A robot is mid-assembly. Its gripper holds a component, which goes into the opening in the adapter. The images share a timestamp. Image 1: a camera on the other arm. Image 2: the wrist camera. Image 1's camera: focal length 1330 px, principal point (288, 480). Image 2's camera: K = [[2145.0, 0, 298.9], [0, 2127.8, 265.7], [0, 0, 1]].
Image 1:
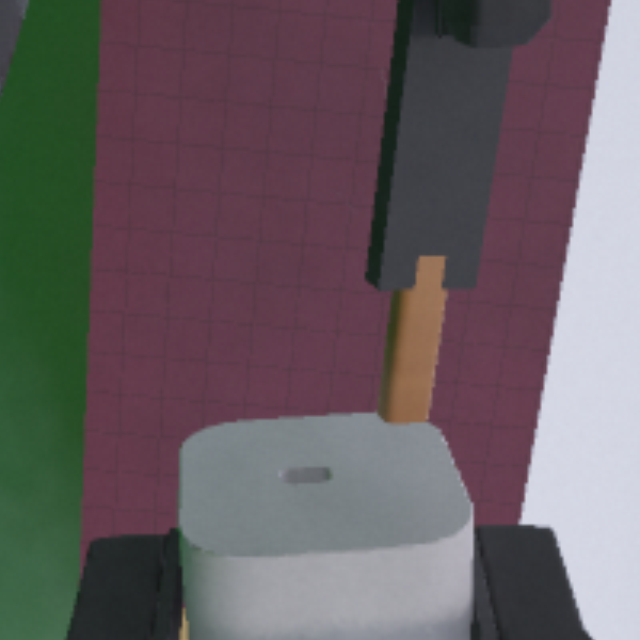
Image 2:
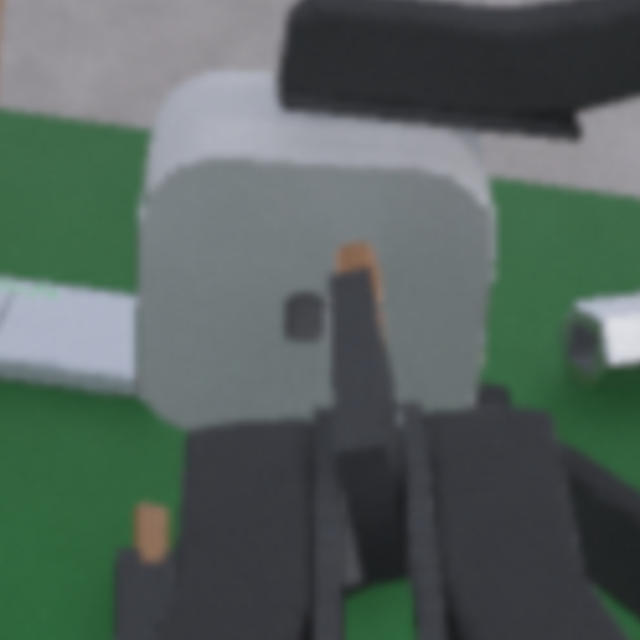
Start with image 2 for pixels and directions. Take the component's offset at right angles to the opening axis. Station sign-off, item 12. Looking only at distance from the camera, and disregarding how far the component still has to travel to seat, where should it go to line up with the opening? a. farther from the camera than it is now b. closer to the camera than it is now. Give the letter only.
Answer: a
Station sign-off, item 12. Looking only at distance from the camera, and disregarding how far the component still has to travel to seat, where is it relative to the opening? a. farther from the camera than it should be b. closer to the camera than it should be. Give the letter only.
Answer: b
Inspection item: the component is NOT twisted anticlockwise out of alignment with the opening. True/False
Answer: False
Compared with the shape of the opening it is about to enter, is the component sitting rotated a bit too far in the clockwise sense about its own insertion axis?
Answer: No
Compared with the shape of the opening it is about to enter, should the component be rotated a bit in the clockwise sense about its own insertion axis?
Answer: Yes
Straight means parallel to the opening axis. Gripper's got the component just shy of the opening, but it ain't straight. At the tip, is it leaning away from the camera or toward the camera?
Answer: Away
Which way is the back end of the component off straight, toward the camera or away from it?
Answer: Toward the camera, by 8°.
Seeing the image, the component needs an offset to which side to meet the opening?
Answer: The left
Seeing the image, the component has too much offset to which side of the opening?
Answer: The right
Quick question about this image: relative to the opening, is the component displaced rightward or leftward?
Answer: It's displaced rightward.
